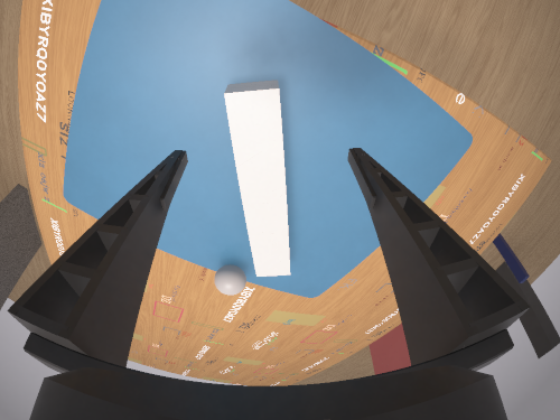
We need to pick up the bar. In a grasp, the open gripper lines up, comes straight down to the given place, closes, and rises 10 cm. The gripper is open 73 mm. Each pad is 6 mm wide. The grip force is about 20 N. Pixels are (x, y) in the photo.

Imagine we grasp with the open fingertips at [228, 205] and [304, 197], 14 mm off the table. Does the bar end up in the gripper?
Yes.
